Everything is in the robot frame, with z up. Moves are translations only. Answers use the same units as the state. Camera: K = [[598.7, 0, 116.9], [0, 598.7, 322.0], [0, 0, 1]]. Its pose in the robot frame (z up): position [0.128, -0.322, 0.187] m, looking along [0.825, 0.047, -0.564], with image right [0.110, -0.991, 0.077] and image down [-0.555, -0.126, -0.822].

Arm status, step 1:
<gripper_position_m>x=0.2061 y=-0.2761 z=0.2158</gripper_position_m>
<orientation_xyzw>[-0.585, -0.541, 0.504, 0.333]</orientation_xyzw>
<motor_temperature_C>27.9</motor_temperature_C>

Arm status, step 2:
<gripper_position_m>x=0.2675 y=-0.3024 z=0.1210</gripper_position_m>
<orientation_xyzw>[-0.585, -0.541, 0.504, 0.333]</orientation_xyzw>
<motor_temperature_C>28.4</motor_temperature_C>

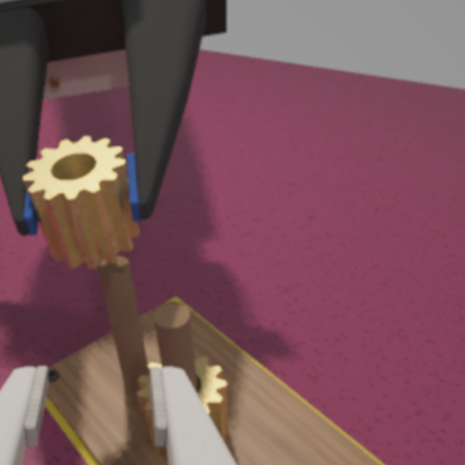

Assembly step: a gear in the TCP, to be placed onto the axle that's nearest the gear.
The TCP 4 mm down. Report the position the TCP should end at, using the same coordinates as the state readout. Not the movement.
x=0.2675 y=-0.3024 z=0.1170

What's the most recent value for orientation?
[-0.585, -0.541, 0.504, 0.333]
